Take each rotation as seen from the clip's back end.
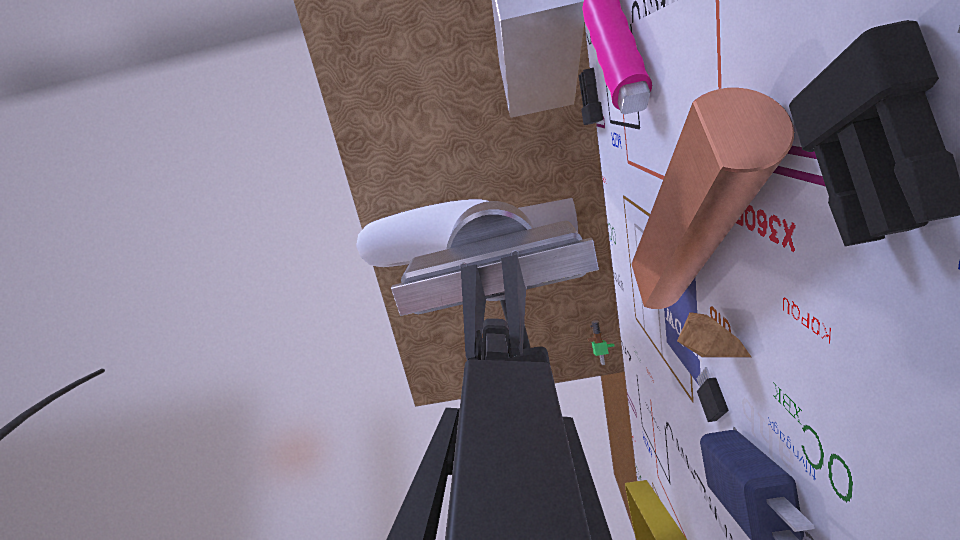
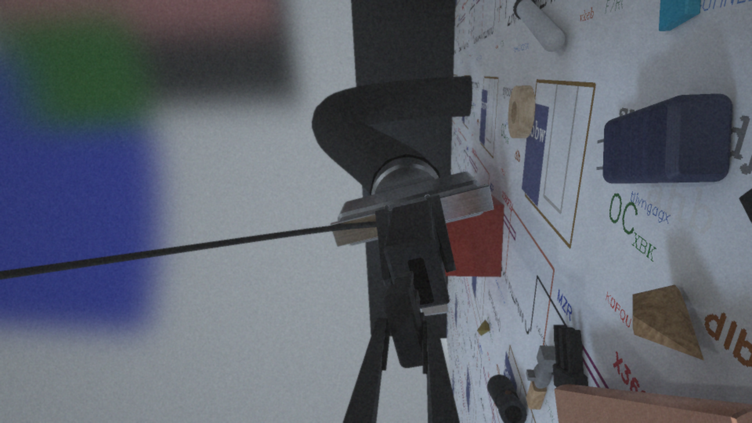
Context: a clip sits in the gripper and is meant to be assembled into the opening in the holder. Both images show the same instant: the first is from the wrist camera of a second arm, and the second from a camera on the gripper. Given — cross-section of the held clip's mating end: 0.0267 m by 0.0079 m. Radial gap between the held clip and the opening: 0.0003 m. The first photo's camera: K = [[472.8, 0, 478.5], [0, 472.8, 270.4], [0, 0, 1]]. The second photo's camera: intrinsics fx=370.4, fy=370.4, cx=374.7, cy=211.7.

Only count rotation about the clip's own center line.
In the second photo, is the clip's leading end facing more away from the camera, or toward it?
Away

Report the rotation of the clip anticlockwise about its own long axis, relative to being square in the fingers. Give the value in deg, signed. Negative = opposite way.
17.2

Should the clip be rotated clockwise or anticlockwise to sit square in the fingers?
Clockwise
